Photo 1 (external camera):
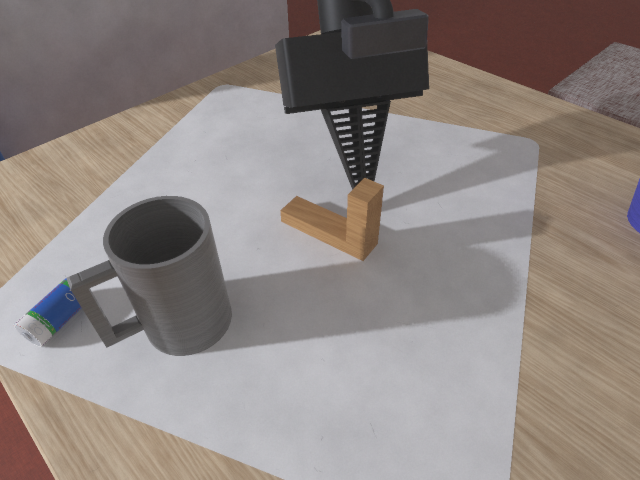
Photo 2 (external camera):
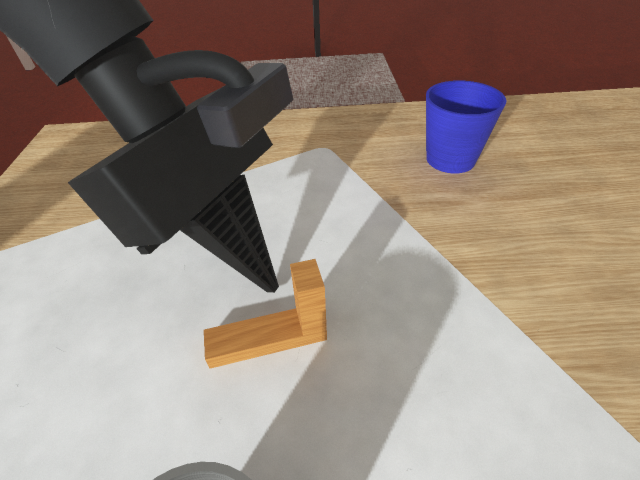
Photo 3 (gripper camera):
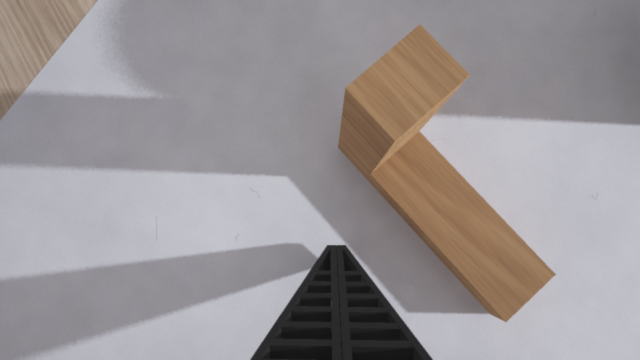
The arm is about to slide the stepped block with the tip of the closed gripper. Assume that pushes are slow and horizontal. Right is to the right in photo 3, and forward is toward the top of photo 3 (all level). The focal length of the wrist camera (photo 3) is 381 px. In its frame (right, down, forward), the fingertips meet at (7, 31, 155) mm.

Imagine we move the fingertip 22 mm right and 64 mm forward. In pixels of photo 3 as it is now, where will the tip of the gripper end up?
(385, 102)

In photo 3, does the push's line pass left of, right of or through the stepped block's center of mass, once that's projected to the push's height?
Left of it

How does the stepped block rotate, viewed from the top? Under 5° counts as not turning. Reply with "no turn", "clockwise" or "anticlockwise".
clockwise
